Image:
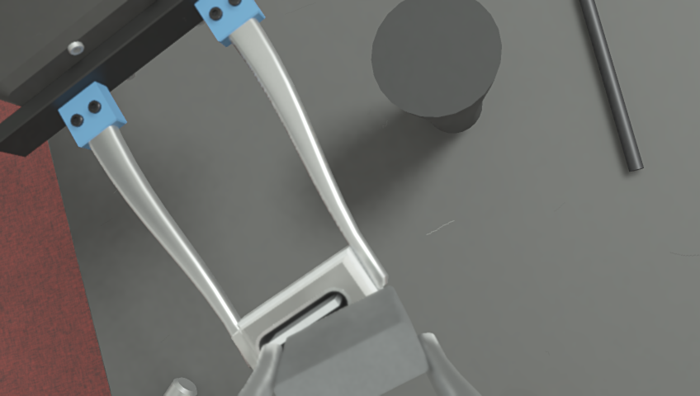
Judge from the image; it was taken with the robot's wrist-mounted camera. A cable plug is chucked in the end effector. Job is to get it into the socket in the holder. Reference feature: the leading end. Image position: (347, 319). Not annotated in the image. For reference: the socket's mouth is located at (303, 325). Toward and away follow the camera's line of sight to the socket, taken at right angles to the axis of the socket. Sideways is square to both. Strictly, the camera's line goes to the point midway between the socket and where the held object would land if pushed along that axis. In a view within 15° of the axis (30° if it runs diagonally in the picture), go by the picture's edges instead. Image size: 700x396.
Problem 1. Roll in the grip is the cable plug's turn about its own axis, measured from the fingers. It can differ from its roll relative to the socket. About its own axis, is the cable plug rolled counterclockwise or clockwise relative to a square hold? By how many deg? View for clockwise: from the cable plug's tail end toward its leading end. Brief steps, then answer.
Across its leading end, its midline runs from (301, 343) to (393, 296)
Square in the fingers, that would run from (295, 323) to (399, 316)
So it's rolled about 24° counterclockwise
Answer: 24 deg counterclockwise
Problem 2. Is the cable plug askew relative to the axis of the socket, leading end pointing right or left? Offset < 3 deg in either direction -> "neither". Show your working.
Leading end at (347, 319)
30 mm back along its center line: (349, 355)
If it were straight, that would be at (333, 353)
The difference has a component of 15.0 px right
At about 4.26 px/mm, that's 15.0 / 4.26 = 3.5 mm
Its tail end leans asin(3.5 / 30) = 7° that way, so its leading end points left
Answer: Left
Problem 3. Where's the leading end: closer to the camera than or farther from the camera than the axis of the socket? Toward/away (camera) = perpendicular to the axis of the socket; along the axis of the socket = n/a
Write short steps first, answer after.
Leading end at (347, 319), socket at (303, 325)
Gap along the axis ≈ 2.5 mm
Pushed straight in, it lands at (348, 317)
Its miss has a component of 28.7 px closer to the camera
Scale that way ≈ 3.37 px/mm
Offset = 28.7 / 3.37 = 8.5 mm
Answer: Closer
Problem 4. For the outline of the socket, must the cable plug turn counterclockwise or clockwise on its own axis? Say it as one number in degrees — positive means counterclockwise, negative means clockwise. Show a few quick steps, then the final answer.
Across its leading end, its midline runs from (301, 343) to (393, 296)
Matched to the socket, that would run from (305, 349) to (390, 290)
So it's rolled about 8° clockwise
Answer: 8
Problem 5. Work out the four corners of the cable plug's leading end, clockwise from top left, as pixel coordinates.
(295, 332), (387, 285), (399, 307), (307, 354)
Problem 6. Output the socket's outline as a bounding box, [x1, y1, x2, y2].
[259, 290, 347, 359]
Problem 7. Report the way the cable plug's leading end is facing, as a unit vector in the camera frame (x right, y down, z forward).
[-0.02, -0.09, 1.00]
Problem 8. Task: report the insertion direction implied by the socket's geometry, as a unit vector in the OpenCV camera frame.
[0.11, -0.08, 0.99]
